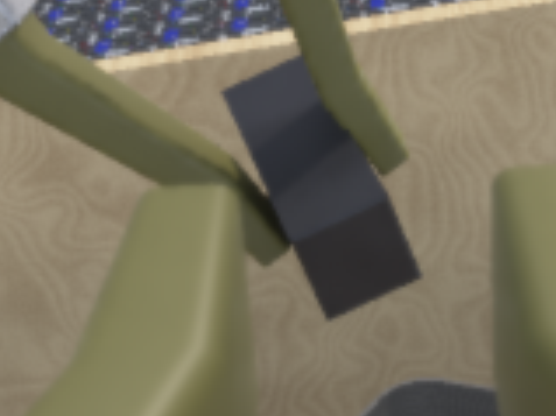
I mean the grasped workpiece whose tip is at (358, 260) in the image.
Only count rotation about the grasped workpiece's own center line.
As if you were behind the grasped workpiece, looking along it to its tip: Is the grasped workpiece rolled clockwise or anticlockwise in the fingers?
Anticlockwise
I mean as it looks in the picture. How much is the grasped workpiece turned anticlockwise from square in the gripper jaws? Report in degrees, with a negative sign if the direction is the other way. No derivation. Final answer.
-16.2
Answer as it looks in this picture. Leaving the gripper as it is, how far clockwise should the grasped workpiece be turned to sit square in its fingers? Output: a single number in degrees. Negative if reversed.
-16.2
